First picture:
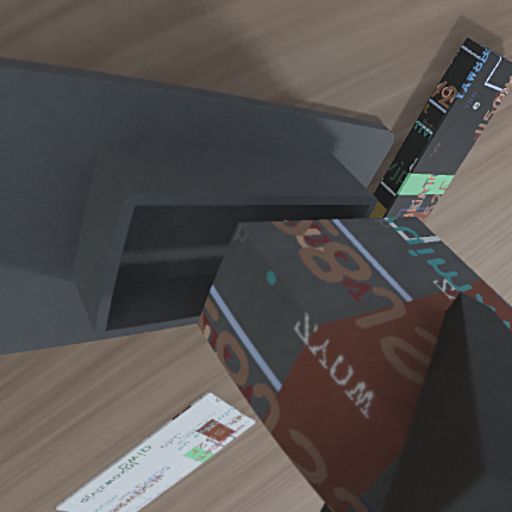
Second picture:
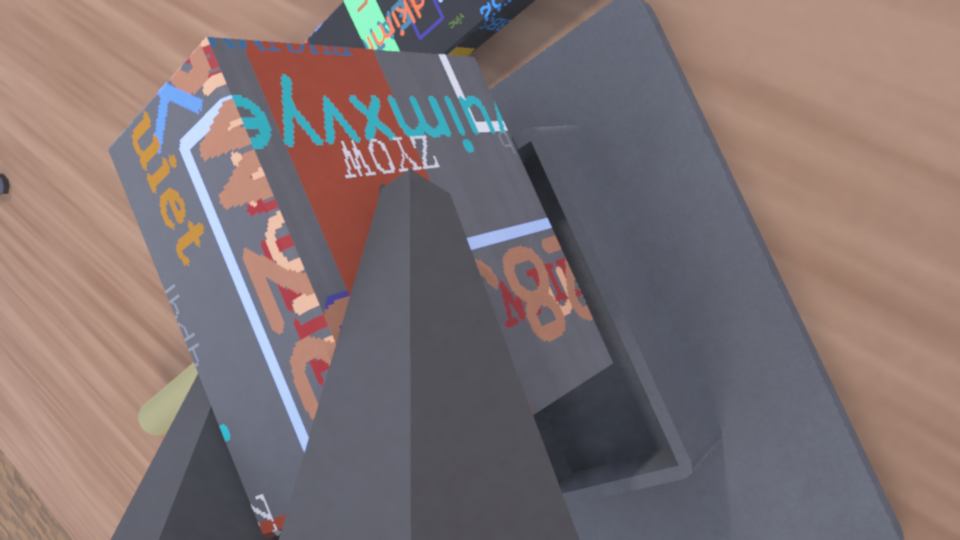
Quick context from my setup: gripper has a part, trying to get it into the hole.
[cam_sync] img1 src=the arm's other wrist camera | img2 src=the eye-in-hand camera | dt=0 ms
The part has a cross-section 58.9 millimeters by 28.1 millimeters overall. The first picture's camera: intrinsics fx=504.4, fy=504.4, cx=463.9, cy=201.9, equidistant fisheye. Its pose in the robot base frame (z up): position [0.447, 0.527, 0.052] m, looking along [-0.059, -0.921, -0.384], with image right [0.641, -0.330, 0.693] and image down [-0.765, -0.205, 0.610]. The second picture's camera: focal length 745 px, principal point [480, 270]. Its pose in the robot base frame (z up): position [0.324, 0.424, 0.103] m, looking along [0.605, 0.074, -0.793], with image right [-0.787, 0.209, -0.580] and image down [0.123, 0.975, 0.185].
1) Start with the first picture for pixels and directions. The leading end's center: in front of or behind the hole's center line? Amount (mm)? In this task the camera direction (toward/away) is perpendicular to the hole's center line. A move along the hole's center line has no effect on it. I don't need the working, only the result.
14.4 mm behind
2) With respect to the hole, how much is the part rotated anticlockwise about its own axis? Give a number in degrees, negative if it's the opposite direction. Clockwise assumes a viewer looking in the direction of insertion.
0
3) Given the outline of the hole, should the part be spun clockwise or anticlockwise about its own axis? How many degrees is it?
0 degrees
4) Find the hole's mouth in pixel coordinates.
[247, 262]
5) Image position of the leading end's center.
[315, 262]
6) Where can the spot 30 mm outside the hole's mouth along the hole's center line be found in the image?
[328, 367]
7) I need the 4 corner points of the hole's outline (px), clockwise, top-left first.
[135, 205], [370, 204], [318, 294], [105, 331]
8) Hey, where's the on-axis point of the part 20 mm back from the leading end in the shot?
[366, 321]
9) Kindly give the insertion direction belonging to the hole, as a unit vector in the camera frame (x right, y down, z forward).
[-0.69, -0.61, 0.38]
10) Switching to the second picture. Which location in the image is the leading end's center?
[487, 238]
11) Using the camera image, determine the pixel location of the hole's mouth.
[536, 328]
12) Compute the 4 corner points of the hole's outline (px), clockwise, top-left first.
[416, 213], [531, 140], [679, 465], [541, 498]
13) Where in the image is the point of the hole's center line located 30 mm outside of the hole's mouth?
[435, 376]
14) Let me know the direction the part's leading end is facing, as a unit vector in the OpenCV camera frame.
[0.58, -0.18, 0.80]
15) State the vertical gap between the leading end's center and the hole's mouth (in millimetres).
2.5
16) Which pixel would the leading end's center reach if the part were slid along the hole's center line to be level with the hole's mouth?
[495, 236]
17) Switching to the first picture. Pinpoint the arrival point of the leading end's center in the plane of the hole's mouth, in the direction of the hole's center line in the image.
[310, 255]
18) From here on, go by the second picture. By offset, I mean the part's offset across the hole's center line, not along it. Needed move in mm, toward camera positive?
1.7 mm
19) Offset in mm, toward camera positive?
-1.7 mm
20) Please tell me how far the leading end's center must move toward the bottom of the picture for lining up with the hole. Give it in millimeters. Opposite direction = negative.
19.0
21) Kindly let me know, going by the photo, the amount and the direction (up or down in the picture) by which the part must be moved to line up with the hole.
Down, 19.0 mm
